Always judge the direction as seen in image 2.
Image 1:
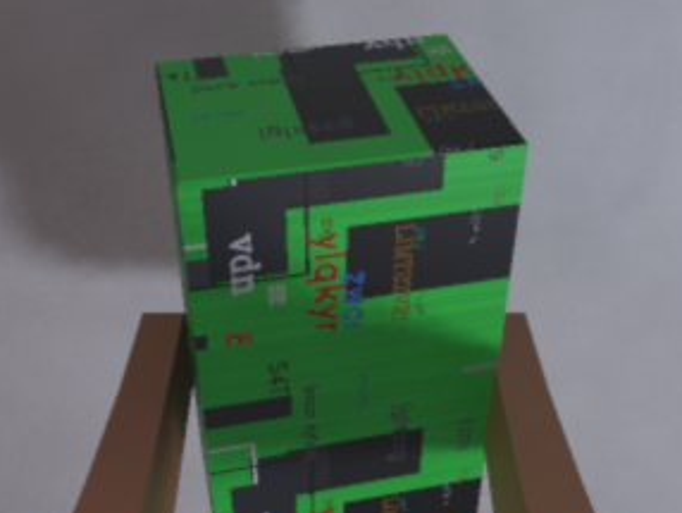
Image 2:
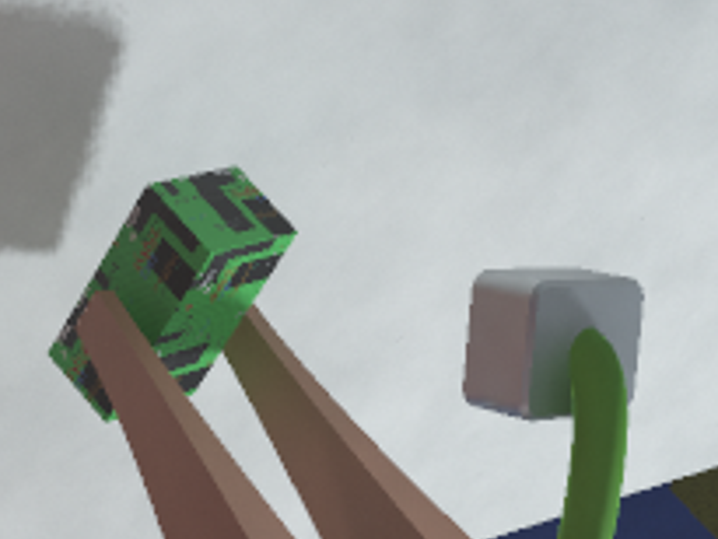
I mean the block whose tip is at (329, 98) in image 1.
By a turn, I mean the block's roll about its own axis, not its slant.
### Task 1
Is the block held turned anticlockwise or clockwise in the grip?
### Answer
anticlockwise
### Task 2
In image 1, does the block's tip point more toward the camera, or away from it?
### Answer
toward
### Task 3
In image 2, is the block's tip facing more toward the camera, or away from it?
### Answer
toward
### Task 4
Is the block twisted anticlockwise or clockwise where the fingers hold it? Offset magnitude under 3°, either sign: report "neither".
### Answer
anticlockwise
